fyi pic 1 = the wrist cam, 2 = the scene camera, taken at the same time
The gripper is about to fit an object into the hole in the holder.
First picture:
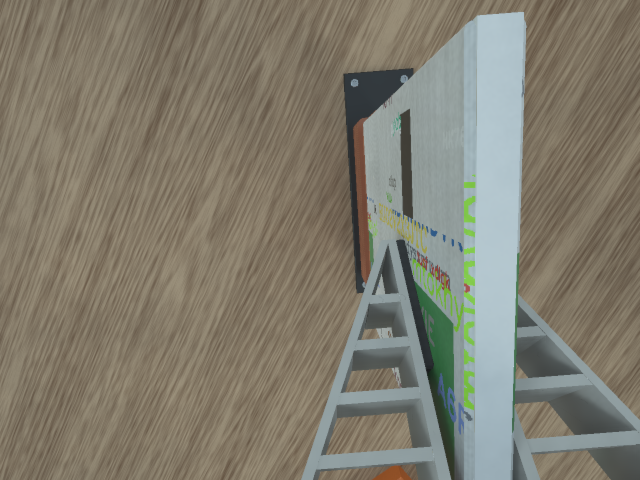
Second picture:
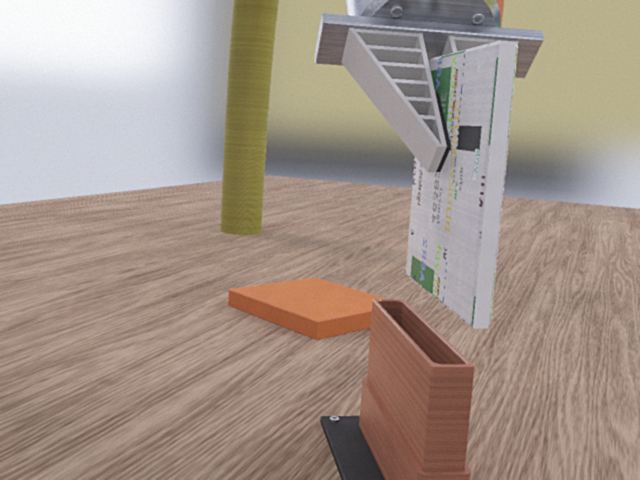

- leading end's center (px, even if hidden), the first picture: (377, 226)
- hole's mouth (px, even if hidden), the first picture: (396, 216)
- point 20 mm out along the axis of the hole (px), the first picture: (409, 223)
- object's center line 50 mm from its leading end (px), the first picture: (412, 258)
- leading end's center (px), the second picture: (442, 298)
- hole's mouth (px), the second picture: (416, 327)
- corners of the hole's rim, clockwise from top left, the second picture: (376, 299), (401, 300), (468, 364), (436, 364)
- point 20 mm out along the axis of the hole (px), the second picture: (420, 275)
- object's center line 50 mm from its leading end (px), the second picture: (453, 166)
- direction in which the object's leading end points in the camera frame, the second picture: [-0.06, 0.99, 0.16]
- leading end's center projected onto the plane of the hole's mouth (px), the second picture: (439, 326)
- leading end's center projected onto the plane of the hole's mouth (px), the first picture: (372, 222)
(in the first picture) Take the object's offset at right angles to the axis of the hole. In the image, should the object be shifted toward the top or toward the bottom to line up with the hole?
Toward the top
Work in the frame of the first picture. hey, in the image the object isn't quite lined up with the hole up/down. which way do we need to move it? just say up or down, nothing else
up
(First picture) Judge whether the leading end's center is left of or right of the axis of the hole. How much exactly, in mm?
left, 10 mm
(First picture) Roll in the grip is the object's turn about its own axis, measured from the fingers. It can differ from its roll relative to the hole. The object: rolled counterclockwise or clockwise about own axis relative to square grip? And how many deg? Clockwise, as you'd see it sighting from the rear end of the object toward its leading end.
0 degrees
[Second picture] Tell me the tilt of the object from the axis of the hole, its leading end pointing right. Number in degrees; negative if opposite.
0
